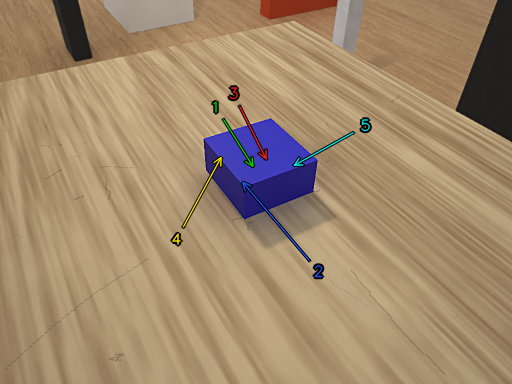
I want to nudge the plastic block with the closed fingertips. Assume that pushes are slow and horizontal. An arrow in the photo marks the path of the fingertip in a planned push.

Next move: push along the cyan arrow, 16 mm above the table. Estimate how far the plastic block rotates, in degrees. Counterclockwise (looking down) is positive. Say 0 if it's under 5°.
-21
